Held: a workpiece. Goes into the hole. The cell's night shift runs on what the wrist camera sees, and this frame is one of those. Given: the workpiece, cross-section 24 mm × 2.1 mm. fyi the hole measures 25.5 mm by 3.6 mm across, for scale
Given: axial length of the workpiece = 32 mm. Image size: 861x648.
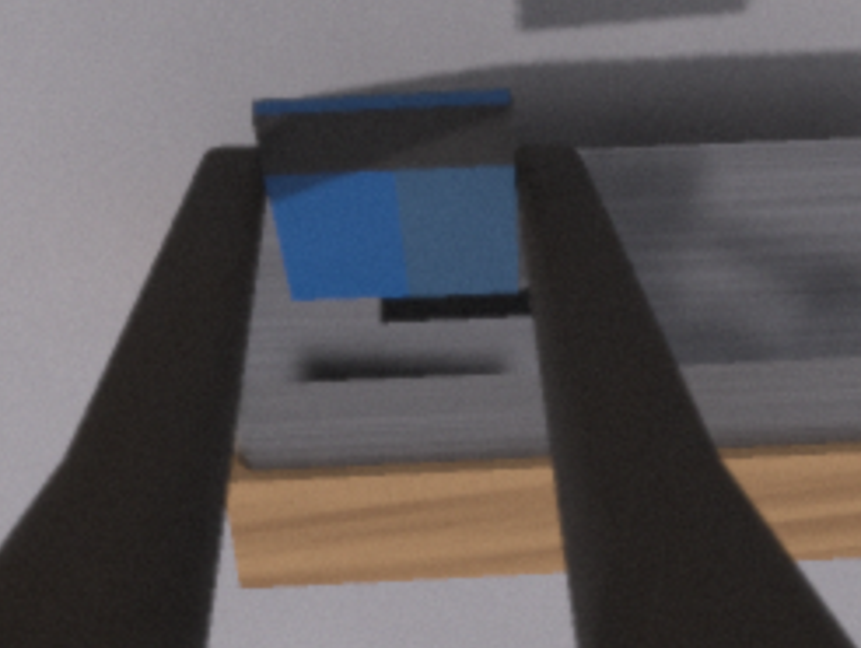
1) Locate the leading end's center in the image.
x=404, y=289
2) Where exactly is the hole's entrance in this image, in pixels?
x=494, y=303
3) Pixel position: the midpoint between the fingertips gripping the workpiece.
x=392, y=162
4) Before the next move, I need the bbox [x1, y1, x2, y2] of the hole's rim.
[379, 284, 611, 323]
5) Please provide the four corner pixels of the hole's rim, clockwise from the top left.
x=379, y=294, x=606, y=284, x=611, y=313, x=380, y=323
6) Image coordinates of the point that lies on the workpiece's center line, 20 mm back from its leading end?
x=390, y=177
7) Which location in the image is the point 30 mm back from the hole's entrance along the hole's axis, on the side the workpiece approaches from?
x=508, y=138
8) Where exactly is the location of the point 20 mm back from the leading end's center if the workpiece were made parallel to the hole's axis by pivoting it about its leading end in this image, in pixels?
x=406, y=176
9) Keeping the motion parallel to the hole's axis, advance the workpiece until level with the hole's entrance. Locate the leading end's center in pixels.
x=404, y=327
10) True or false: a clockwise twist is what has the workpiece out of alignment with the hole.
True
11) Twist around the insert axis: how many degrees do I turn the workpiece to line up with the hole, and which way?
3°, counterclockwise
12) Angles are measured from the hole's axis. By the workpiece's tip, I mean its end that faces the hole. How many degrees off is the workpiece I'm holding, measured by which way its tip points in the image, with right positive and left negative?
4°
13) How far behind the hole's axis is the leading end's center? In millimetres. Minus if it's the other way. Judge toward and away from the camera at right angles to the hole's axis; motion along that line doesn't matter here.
-3.6
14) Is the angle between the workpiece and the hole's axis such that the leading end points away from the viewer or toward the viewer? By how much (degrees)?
1° away
